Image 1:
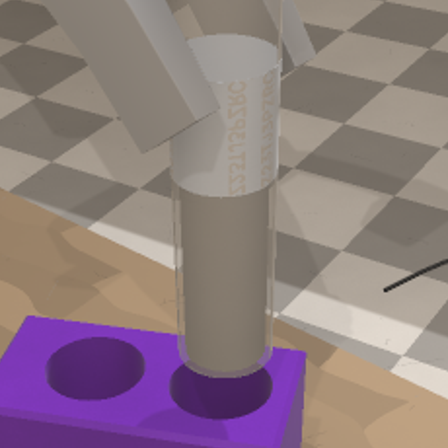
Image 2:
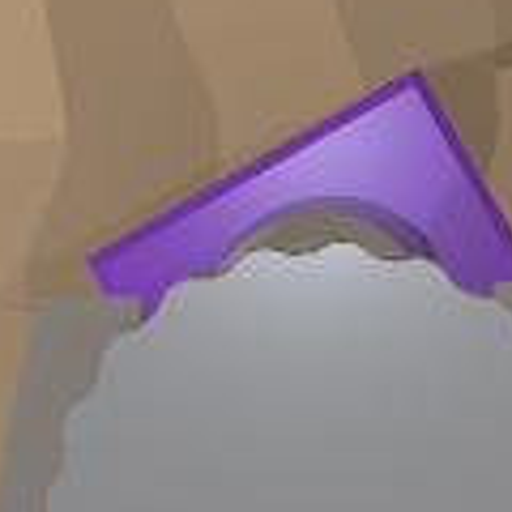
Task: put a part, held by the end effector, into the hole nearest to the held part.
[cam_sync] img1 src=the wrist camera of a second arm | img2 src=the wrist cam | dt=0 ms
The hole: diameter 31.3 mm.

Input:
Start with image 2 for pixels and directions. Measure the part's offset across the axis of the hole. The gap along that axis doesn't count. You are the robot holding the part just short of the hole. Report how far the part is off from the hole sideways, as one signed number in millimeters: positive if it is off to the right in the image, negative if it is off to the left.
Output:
-1.8 mm
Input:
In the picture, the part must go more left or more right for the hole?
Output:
More right
